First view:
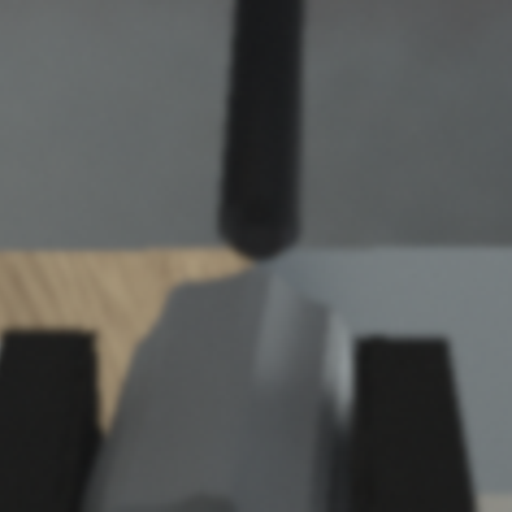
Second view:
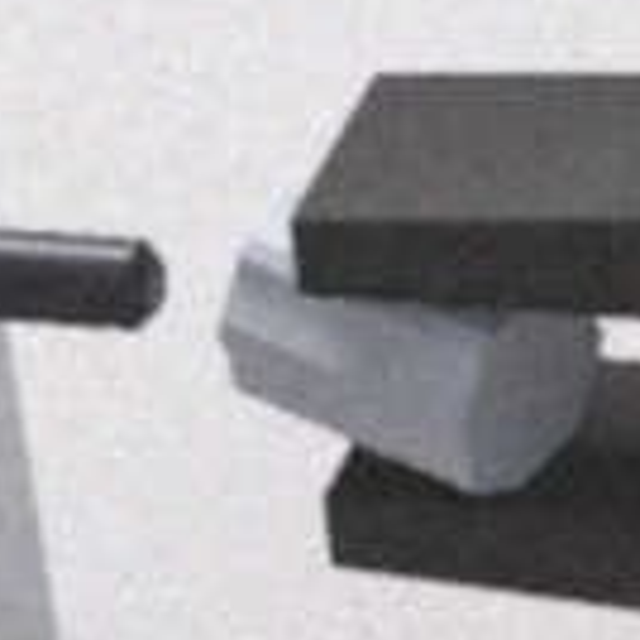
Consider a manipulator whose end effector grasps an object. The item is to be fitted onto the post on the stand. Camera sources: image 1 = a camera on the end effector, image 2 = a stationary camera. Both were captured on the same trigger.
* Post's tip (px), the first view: (258, 244)
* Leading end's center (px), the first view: (247, 376)
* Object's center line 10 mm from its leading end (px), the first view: (224, 488)
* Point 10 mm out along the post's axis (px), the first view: (252, 379)
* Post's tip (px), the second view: (158, 286)
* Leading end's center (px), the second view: (288, 284)
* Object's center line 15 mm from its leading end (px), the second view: (468, 358)
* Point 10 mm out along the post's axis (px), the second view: (301, 297)
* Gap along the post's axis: 0.008 m
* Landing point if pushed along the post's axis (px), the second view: (168, 275)
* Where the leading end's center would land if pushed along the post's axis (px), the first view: (252, 263)
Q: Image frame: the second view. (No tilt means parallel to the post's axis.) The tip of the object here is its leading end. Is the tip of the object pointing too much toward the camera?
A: No
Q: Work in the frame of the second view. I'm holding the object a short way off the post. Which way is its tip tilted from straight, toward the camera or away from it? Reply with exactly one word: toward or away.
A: away
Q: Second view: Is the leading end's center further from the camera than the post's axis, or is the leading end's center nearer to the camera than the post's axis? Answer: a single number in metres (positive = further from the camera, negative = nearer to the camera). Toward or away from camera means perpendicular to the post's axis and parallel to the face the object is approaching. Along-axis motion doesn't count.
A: 0.002
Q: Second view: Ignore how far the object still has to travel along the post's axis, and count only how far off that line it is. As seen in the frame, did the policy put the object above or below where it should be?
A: Above
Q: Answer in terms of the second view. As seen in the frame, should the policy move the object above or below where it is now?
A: Below
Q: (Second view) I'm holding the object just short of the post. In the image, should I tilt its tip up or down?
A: Down
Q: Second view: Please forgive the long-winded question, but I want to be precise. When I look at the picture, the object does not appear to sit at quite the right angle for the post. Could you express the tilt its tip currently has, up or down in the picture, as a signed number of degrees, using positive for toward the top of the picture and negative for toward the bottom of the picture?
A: +16°
